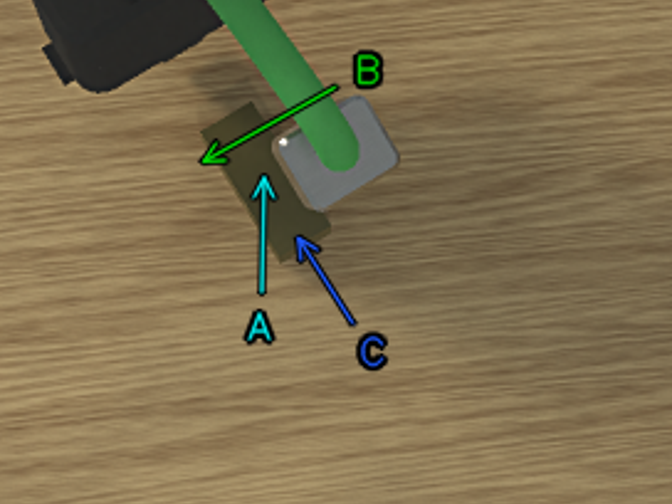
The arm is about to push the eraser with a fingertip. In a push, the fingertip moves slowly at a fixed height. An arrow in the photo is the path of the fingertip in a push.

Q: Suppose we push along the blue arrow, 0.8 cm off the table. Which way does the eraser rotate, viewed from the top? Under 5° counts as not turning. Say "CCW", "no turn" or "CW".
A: no turn
